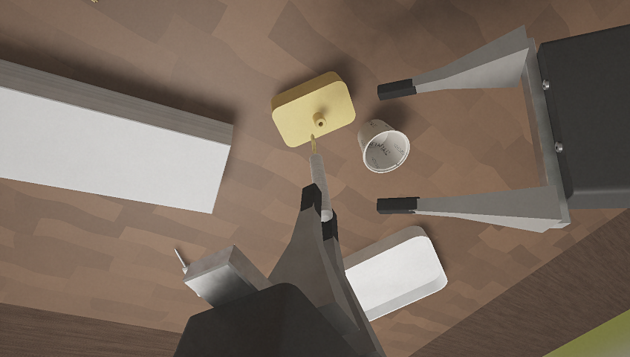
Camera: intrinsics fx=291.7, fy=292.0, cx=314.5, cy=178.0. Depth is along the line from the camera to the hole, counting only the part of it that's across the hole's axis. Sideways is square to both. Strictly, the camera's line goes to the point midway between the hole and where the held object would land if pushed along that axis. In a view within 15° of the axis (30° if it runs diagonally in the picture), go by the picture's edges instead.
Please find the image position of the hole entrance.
(321, 124)

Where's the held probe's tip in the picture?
(312, 133)

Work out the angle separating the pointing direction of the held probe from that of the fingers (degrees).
9 degrees

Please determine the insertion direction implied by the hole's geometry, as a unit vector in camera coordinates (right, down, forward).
[-0.17, -0.57, 0.80]

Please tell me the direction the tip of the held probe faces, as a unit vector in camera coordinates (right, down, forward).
[-0.08, -0.62, 0.78]

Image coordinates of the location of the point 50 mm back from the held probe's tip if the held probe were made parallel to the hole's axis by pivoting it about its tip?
(325, 169)

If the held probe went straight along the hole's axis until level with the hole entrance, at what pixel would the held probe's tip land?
(310, 129)

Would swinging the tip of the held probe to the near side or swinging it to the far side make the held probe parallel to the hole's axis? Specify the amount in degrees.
Far side, 1 degree

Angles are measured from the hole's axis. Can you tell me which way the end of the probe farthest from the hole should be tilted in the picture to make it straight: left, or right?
Right

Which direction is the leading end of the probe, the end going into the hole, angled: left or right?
right
